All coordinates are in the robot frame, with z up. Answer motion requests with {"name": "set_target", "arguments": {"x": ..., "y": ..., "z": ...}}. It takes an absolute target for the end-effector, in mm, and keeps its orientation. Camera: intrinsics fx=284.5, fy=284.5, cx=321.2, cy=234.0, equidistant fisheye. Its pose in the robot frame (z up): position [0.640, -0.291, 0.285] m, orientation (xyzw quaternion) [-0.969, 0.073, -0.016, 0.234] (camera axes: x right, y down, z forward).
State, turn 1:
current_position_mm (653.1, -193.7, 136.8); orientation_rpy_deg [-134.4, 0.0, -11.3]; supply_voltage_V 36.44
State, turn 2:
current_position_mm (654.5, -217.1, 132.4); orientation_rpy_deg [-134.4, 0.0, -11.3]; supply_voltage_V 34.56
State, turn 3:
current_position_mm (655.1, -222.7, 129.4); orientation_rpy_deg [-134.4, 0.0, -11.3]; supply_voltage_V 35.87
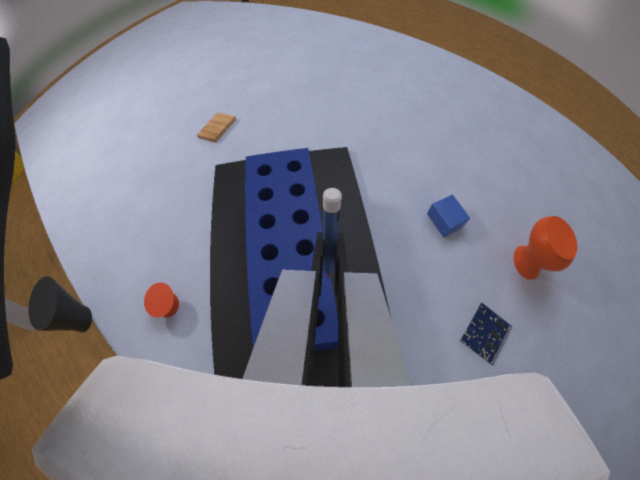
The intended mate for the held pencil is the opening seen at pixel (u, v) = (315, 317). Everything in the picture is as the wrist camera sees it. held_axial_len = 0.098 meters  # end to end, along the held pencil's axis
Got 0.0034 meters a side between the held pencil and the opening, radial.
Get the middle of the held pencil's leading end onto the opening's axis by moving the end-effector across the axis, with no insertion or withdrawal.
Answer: {"name": "set_target", "arguments": {"x": 641.5, "y": -246.8, "z": 129.4}}
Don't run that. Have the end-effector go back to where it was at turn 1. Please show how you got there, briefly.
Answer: Now at (655.1, -222.7, 129.4)
Move by (-2.0, 29.0, 7.4)
x: 655.1 - 2.0 = 653.1
y: -222.7 + 29.0 = -193.7
z: 129.4 + 7.4 = 136.8
So: {"name": "set_target", "arguments": {"x": 653.1, "y": -193.7, "z": 136.8}}
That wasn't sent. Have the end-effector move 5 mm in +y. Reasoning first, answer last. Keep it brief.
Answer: Now at (655.1, -222.7, 129.4)
Move by (0.0, 5.0, 0.0)
x: 655.1 + 0.0 = 655.1
y: -222.7 + 5.0 = -217.7
z: 129.4 + 0.0 = 129.4
So: {"name": "set_target", "arguments": {"x": 655.1, "y": -217.7, "z": 129.4}}
